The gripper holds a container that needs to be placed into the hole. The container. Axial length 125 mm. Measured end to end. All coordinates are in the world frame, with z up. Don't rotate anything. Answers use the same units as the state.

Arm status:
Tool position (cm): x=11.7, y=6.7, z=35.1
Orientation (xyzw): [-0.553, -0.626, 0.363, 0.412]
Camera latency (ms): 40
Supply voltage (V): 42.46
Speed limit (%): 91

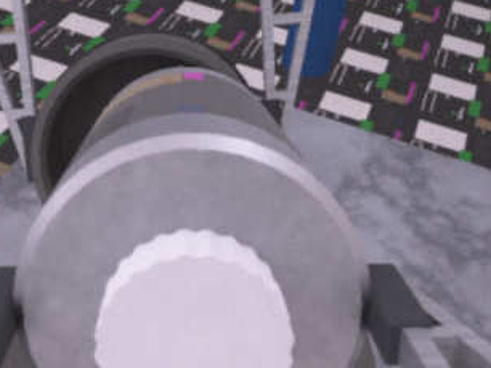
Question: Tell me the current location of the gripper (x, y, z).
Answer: x=11.7, y=6.7, z=35.1
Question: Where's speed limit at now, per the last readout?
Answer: 91%
